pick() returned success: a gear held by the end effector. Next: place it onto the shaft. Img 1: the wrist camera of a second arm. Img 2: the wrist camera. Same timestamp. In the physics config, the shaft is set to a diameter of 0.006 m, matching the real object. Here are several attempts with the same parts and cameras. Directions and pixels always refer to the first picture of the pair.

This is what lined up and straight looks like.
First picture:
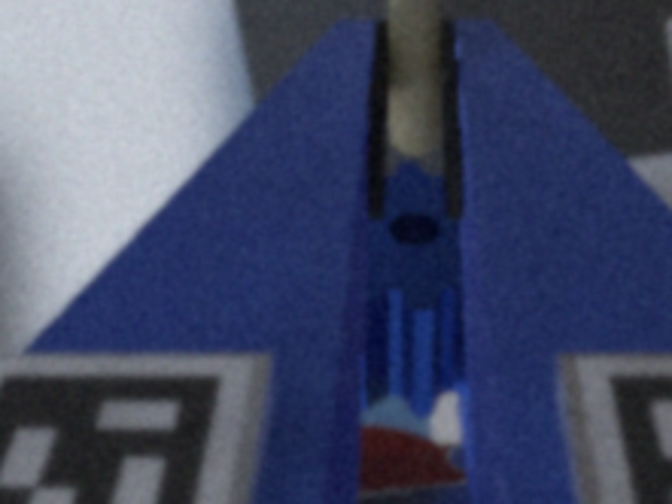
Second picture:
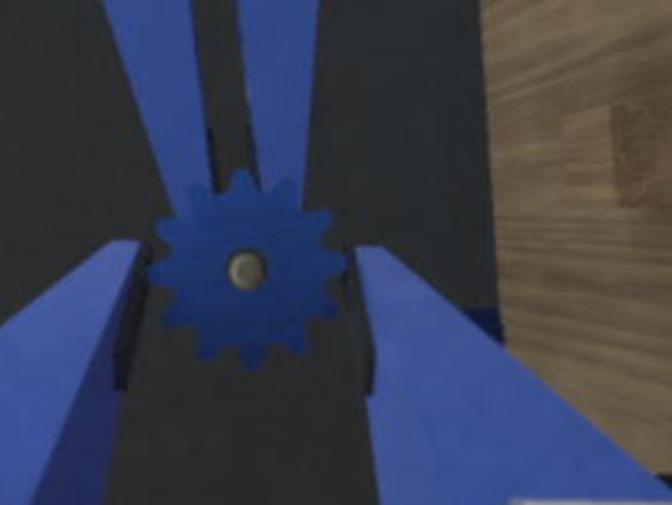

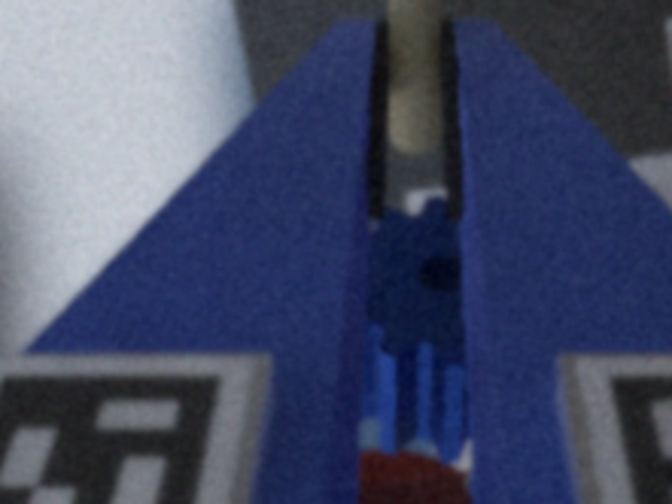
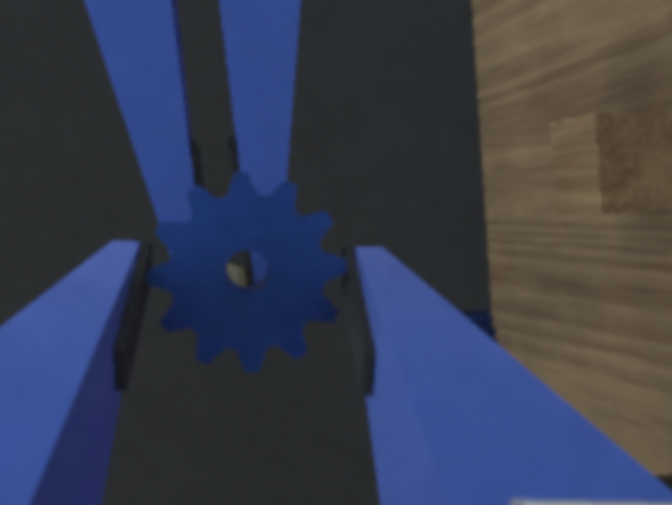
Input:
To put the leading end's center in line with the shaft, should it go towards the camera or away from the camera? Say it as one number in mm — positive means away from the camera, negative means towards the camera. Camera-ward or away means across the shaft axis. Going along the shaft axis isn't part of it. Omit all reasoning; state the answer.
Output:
+1.8

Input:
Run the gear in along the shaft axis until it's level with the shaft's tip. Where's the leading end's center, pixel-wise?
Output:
(444, 154)

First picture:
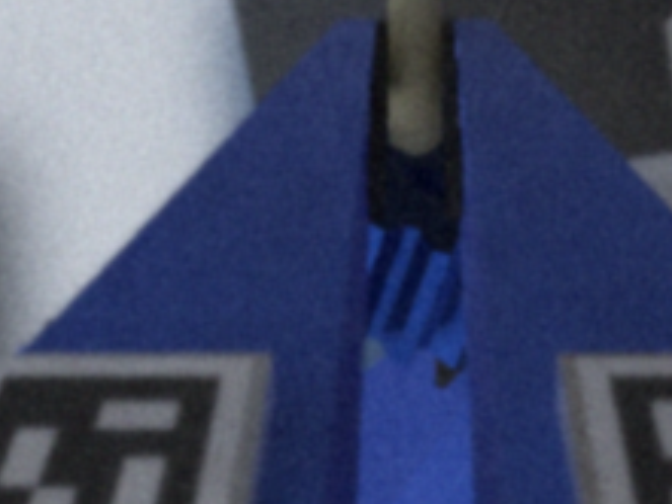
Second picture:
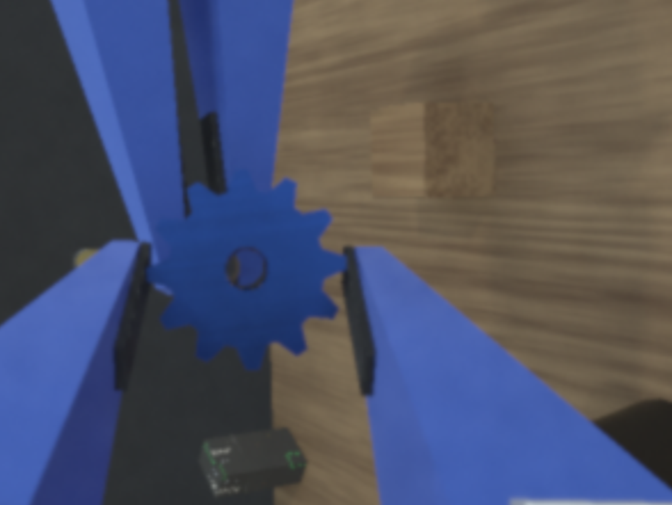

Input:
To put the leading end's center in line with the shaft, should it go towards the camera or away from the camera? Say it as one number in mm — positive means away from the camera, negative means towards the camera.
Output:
-0.6

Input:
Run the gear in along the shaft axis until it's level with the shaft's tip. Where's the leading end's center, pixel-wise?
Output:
(431, 142)

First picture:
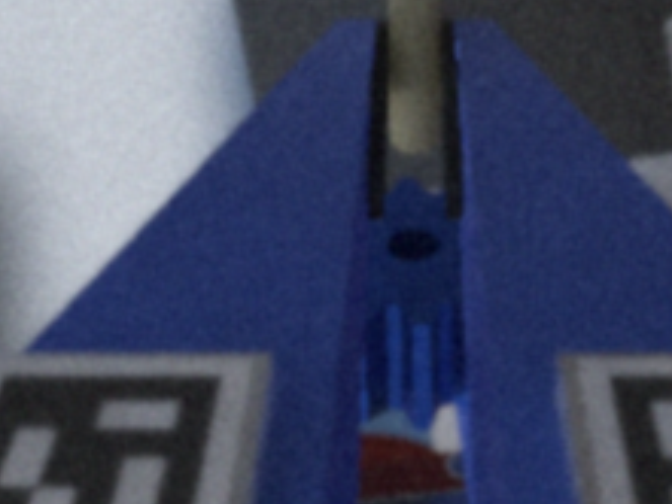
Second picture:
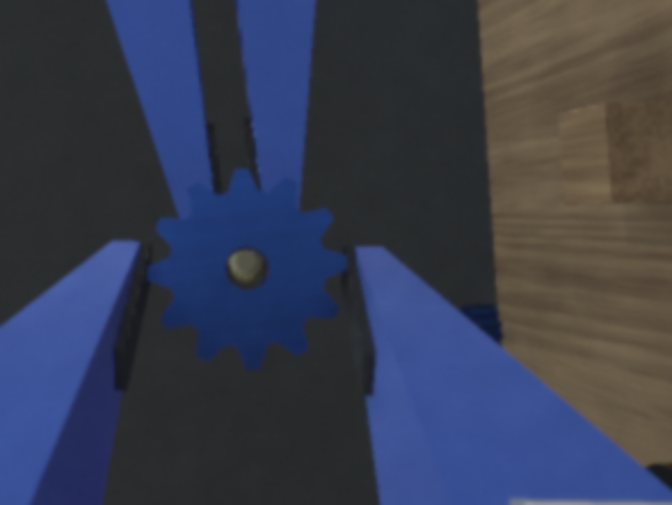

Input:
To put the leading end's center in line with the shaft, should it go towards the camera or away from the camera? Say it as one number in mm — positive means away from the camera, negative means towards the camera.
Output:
-2.0

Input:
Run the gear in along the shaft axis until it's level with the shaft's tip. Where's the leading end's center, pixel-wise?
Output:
(413, 136)

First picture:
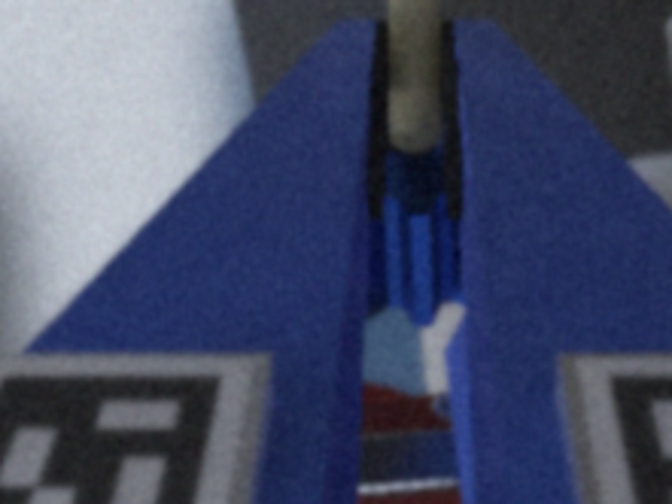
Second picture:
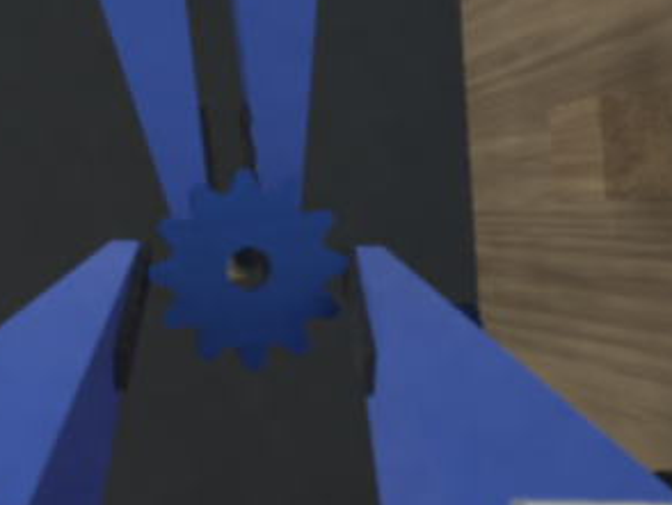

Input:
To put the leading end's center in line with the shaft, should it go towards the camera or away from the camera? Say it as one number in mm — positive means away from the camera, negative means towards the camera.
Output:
-2.1

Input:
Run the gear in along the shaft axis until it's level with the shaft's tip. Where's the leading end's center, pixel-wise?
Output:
(411, 136)

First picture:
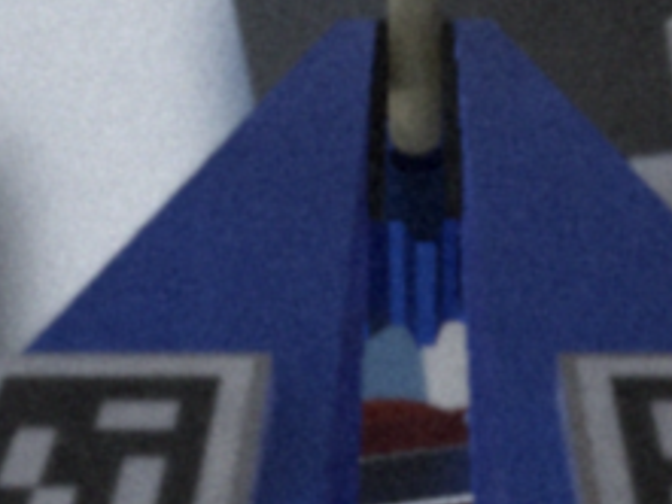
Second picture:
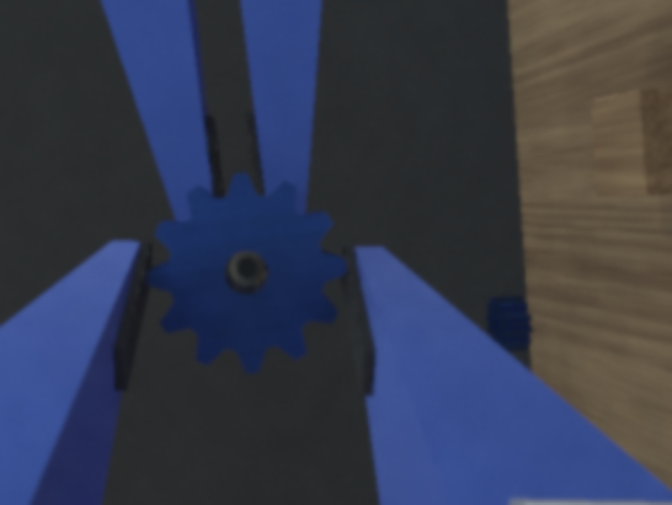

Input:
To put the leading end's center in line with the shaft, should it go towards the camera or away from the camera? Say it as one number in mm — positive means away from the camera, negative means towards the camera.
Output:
+0.3

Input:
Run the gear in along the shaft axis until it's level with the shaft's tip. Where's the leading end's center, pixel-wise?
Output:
(416, 146)
